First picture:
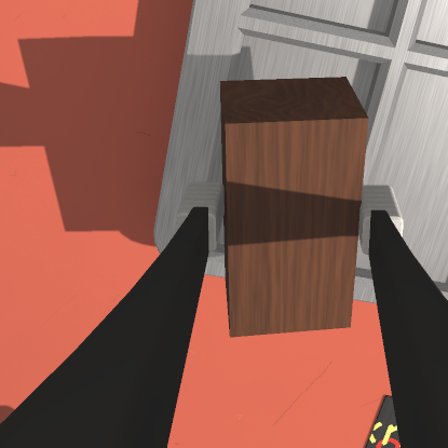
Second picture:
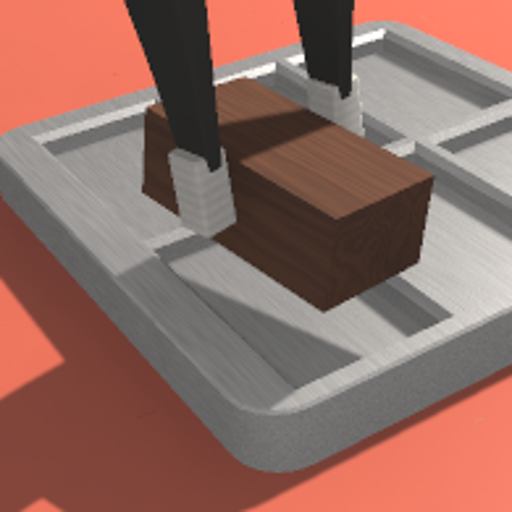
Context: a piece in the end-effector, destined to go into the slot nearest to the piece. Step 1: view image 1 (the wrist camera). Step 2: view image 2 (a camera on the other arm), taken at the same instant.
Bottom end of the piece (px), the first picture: [281, 183]
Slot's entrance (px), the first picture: [286, 163]
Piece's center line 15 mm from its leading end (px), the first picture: [289, 218]
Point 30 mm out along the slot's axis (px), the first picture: [290, 217]
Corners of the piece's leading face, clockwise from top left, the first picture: [219, 80], [346, 76], [333, 269], [225, 277]
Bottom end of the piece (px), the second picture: [276, 227]
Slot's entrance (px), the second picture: [287, 276]
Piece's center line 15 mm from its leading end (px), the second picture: [282, 168]
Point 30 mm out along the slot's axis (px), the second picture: [279, 161]
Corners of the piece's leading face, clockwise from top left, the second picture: [142, 193], [238, 157], [418, 263], [323, 313]
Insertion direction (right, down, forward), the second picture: [0.06, 0.88, 0.48]
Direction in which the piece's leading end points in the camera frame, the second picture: [-0.10, 0.87, 0.48]
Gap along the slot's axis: 13.8 mm
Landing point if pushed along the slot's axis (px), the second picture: [280, 278]
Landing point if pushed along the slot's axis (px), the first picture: [280, 161]
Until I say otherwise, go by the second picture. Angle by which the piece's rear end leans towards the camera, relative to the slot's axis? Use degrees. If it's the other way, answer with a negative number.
1
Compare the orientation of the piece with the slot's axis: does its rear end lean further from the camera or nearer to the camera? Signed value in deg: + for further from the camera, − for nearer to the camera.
-1
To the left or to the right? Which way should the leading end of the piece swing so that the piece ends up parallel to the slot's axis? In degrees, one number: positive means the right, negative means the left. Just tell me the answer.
9
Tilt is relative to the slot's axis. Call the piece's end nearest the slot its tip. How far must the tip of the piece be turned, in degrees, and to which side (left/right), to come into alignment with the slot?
9 degrees, right
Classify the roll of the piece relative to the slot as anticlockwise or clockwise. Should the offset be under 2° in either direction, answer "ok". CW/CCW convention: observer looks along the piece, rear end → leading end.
Anticlockwise
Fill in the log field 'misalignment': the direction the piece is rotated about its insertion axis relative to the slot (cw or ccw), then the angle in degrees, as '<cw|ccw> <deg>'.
ccw 12
